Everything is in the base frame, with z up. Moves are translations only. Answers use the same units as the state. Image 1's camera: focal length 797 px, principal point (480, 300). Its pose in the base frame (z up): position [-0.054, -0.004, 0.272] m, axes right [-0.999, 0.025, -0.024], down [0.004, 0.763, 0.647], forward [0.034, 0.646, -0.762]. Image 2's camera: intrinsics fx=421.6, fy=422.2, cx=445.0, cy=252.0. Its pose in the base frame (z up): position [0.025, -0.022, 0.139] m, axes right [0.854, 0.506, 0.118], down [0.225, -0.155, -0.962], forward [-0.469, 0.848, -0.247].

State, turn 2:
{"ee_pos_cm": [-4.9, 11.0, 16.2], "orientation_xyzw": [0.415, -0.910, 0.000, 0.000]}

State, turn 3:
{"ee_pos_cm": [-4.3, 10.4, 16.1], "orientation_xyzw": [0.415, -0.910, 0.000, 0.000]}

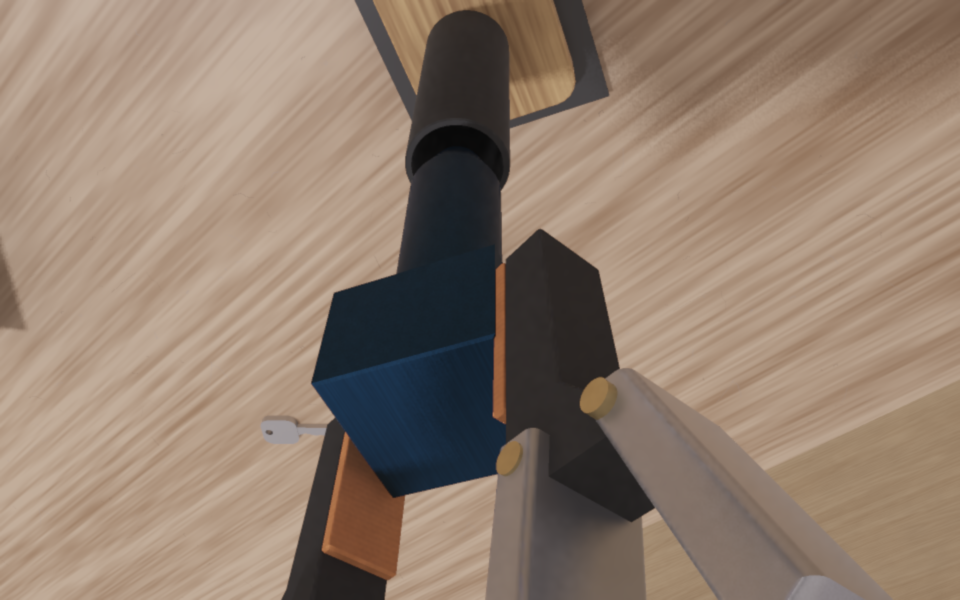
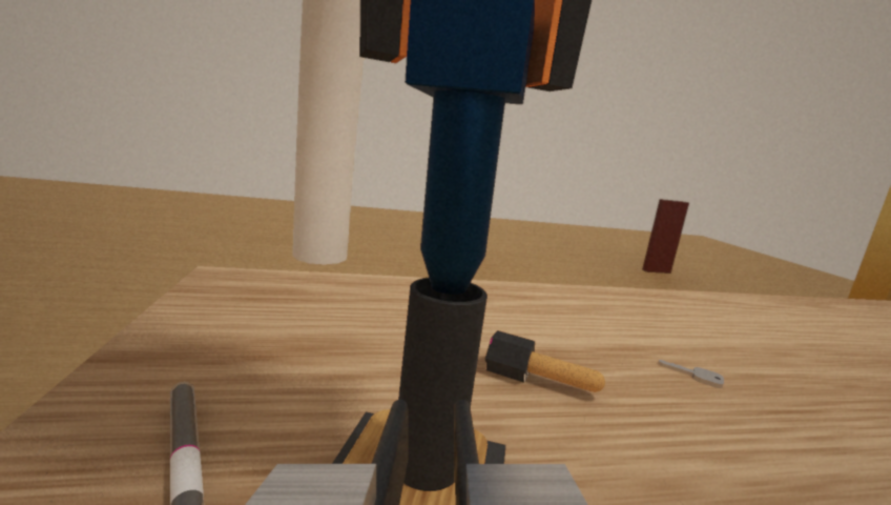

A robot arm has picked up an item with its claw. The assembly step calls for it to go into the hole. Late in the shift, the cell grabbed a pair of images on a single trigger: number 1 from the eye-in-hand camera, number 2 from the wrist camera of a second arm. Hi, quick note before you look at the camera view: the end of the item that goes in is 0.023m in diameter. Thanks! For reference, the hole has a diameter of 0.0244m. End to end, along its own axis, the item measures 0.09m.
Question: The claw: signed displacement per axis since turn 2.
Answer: [0.6, -0.6, -0.1]
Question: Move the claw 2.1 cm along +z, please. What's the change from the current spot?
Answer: [0.0, 0.0, 2.1]
